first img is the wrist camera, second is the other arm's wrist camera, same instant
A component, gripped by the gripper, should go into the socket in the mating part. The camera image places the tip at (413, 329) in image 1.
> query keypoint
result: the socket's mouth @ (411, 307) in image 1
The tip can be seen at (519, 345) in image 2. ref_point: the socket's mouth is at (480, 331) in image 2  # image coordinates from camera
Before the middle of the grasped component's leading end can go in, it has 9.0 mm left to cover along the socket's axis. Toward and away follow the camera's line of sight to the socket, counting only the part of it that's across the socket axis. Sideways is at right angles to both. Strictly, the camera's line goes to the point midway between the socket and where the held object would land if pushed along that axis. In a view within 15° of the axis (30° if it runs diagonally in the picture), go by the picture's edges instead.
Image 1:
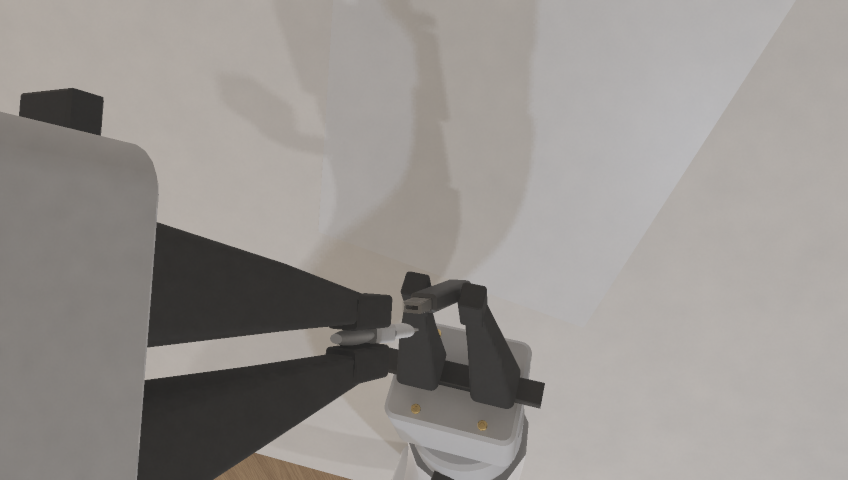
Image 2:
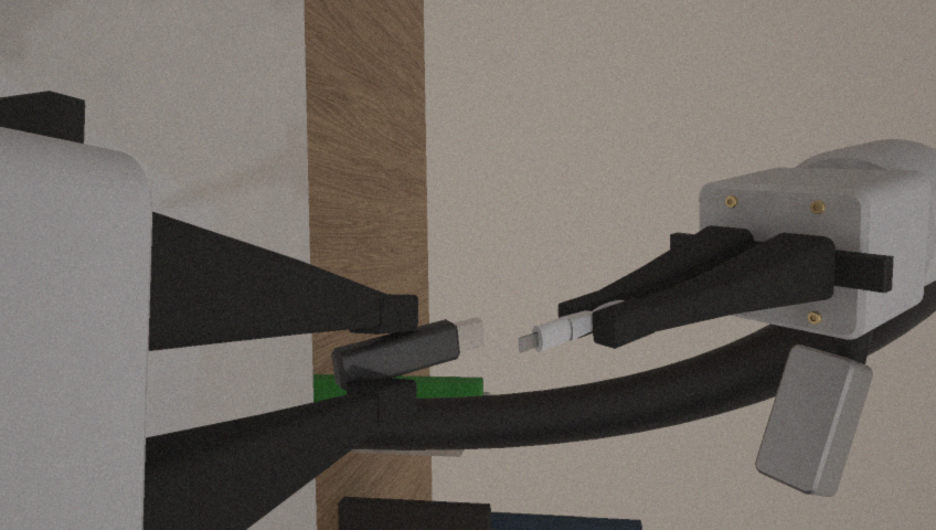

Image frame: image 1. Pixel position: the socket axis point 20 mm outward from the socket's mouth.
(381, 319)

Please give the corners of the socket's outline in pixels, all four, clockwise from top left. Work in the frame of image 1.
(405, 305), (418, 306), (418, 310), (405, 309)

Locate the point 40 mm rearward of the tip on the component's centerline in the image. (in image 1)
(346, 337)

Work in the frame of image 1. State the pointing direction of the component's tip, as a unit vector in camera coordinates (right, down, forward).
[0.43, 0.07, 0.90]

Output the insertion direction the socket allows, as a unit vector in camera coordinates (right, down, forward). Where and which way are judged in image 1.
[0.45, -0.10, 0.89]

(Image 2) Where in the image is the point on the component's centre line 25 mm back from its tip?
(582, 322)

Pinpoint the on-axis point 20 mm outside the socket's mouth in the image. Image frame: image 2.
(541, 314)

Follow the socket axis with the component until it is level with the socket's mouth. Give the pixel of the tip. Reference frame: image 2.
(490, 353)

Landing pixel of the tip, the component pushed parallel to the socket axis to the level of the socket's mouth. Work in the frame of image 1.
(425, 323)

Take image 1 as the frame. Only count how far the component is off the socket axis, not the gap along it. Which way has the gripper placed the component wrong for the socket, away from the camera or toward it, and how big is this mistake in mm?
Toward the camera, 2.5 mm.

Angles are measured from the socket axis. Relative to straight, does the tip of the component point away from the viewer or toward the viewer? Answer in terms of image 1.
away

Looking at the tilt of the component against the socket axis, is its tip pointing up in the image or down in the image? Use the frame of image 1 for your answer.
Down

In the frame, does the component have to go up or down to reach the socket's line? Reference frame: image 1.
It has to go up in the frame.

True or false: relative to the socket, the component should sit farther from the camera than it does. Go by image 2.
True

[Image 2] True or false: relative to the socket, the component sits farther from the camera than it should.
False

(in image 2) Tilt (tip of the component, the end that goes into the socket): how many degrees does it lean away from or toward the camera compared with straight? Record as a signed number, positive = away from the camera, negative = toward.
-9°

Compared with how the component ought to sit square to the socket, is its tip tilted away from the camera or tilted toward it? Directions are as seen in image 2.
Toward it
